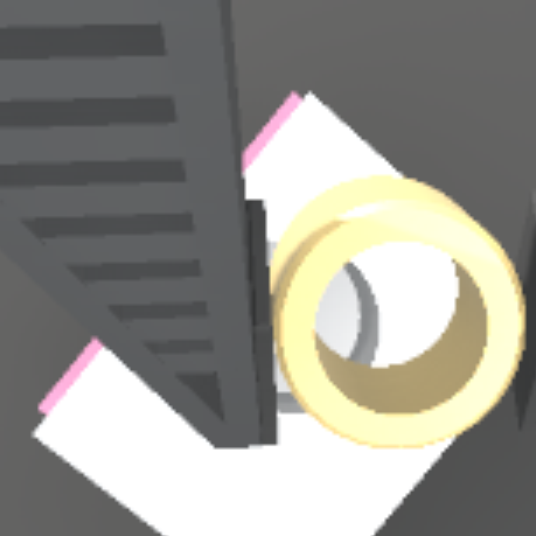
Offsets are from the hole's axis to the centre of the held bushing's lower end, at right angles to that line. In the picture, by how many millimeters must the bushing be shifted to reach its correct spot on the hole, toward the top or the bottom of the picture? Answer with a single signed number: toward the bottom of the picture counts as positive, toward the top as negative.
+7 mm

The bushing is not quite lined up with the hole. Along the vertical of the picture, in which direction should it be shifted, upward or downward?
Downward

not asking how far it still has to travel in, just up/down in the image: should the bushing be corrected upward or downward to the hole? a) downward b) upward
a

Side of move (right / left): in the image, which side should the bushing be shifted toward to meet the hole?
Left

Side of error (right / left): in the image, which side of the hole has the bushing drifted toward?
Right

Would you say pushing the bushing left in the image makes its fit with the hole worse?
No

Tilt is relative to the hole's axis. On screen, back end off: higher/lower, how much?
Lower, 9°
